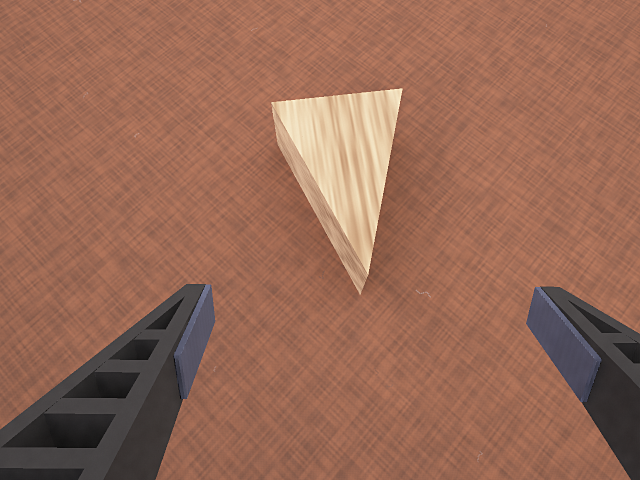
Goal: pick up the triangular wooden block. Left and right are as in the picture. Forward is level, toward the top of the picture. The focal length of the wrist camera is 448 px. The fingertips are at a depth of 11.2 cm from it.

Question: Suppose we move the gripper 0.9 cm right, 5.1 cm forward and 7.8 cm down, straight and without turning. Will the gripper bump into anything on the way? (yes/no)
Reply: no
